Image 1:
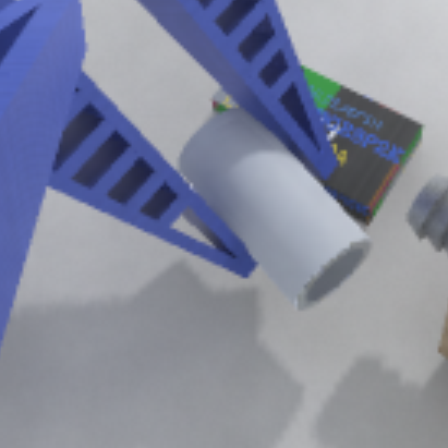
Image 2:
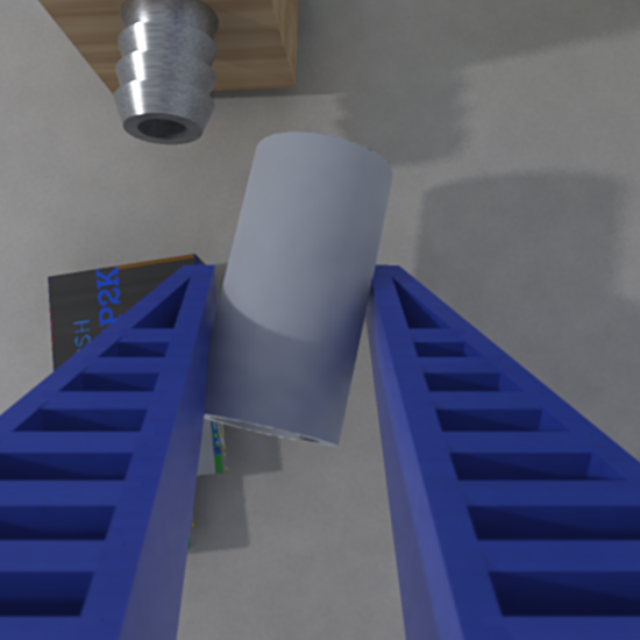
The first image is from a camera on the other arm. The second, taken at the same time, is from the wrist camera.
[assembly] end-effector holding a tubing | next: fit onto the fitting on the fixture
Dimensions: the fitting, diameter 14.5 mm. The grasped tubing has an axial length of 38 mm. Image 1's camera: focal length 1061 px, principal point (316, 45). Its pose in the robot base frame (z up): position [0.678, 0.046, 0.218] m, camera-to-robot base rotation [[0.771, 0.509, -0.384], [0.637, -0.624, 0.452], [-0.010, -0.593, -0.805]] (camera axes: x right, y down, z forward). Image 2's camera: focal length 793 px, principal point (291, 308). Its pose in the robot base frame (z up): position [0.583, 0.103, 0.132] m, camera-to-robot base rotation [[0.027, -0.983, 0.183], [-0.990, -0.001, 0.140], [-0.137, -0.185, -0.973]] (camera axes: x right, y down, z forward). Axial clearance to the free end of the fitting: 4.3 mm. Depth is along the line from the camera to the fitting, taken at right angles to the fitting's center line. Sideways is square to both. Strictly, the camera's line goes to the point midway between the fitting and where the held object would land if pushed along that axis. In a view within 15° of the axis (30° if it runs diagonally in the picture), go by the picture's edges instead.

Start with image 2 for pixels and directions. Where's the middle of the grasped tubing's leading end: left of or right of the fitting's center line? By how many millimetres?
23 mm right
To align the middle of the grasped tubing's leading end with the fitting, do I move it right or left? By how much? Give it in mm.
23 mm left
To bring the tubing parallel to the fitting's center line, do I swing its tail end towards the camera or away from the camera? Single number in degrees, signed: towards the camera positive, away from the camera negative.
-1
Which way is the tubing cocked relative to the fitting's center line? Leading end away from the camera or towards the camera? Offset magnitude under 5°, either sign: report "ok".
ok
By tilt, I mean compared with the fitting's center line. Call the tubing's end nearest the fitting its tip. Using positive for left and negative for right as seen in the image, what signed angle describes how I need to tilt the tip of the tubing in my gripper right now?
11°
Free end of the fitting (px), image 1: (423, 198)
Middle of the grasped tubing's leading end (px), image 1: (334, 275)
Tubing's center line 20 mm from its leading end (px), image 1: (270, 202)
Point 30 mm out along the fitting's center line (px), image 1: (308, 118)
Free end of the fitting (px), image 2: (163, 129)
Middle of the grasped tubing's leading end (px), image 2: (324, 162)
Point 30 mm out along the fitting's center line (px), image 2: (150, 337)
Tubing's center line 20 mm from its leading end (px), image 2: (294, 297)
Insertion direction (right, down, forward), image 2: [0.03, -0.98, 0.18]
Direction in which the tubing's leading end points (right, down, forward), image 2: [0.21, -0.95, 0.21]
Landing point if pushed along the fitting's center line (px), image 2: (325, 134)
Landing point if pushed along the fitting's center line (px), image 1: (351, 288)
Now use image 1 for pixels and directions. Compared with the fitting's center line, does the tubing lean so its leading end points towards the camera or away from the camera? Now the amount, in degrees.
1° towards
